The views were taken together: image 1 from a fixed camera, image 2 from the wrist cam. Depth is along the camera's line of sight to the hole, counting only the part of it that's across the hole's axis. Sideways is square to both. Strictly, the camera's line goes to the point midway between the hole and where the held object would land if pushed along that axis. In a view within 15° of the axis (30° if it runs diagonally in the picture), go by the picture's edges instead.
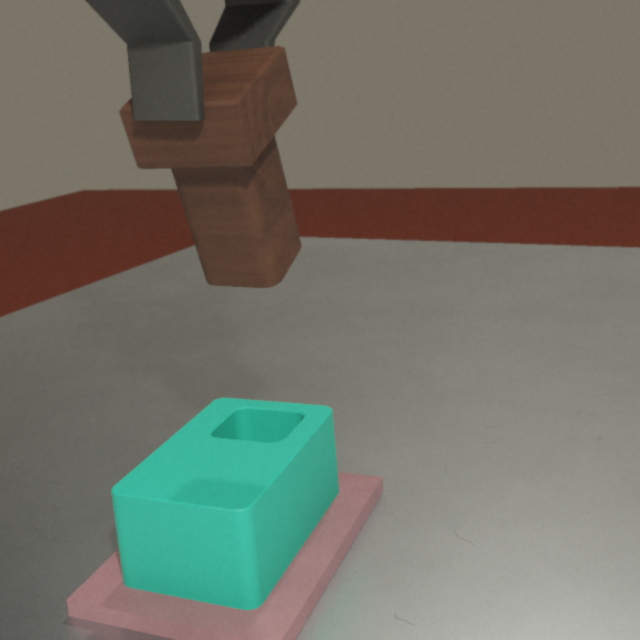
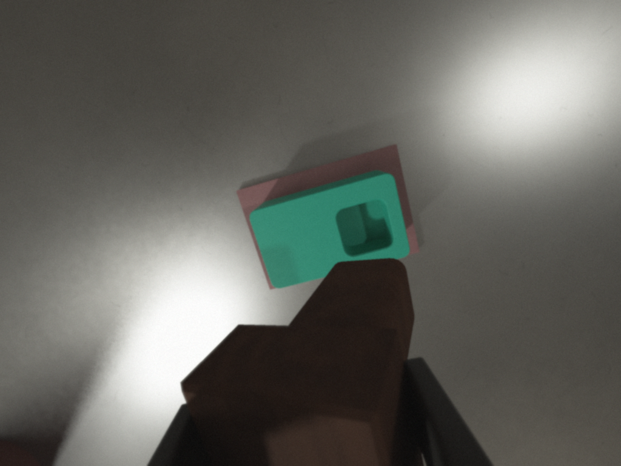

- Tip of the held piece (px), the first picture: (254, 262)
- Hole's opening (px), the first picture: (257, 423)
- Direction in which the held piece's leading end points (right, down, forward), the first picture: [0.26, 0.83, 0.49]
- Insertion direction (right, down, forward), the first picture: [0.11, 0.98, 0.18]
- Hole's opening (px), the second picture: (365, 228)
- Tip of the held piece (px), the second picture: (372, 293)
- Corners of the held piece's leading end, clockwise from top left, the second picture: (329, 262), (404, 256), (416, 327), (344, 325)
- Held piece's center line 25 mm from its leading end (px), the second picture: (352, 339)
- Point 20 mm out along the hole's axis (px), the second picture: (371, 238)
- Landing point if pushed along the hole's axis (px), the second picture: (355, 246)
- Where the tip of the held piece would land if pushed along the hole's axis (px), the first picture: (271, 434)
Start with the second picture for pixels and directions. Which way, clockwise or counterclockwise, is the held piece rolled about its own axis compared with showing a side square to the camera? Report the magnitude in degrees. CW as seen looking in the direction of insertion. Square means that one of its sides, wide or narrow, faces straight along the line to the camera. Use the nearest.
31° counterclockwise
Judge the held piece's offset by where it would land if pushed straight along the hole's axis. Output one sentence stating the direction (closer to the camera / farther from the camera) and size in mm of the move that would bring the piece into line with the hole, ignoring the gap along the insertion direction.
Move it 6.6 mm closer to the camera.
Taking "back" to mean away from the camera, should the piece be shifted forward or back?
forward
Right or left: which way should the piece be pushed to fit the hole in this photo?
It should be pushed to the right.
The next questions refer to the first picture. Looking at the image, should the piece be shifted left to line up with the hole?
Yes
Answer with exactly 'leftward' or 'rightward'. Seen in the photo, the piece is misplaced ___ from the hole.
rightward
